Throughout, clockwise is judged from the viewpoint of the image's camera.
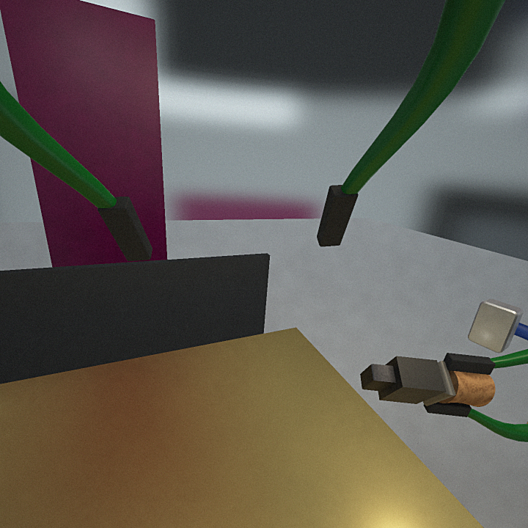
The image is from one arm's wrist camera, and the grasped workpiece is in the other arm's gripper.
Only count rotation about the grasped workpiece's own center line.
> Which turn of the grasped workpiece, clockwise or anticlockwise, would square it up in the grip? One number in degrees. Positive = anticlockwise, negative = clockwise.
29
